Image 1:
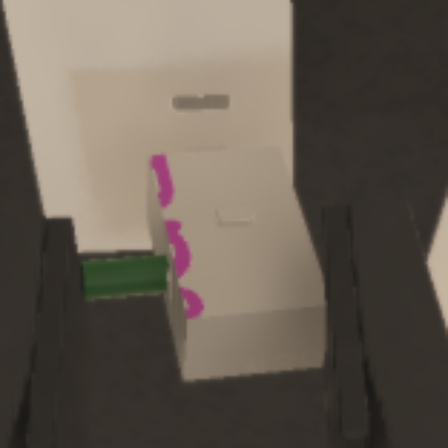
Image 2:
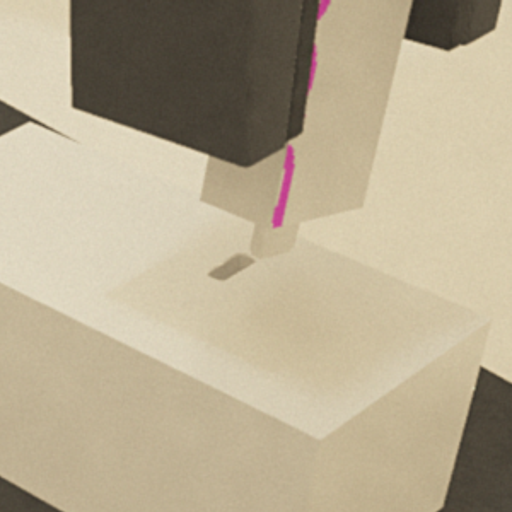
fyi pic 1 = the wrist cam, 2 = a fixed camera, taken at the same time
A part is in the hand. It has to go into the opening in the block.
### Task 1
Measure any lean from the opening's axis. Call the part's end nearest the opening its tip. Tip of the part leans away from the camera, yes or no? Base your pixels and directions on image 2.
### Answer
No
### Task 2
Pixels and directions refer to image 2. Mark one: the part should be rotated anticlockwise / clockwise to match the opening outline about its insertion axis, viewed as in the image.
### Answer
anticlockwise
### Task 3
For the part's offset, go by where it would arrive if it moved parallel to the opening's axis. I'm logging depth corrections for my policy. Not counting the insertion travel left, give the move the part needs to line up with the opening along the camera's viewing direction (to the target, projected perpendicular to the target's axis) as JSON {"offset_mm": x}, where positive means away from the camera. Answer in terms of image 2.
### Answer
{"offset_mm": 2}
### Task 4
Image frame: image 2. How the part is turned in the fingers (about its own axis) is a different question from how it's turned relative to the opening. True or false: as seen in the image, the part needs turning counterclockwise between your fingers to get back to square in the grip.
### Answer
True
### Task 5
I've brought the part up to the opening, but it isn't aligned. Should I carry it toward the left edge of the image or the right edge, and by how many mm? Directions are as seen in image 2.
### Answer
The left edge, 3 mm
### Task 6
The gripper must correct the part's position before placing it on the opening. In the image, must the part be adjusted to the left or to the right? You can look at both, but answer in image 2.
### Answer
To the left
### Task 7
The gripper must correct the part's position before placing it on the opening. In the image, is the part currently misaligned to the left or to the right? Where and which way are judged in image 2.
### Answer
To the right
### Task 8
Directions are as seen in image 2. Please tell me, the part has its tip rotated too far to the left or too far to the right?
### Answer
Too far to the left.
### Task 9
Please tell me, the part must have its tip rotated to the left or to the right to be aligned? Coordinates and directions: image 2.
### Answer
To the right.
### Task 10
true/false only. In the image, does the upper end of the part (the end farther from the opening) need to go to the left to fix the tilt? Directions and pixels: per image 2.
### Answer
true
